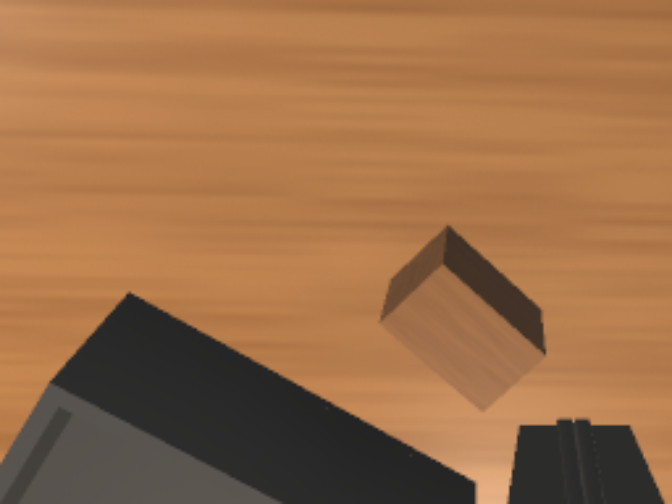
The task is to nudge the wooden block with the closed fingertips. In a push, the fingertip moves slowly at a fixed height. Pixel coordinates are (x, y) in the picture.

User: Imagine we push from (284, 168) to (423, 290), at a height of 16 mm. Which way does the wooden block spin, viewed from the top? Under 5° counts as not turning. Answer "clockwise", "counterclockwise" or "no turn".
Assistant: no turn
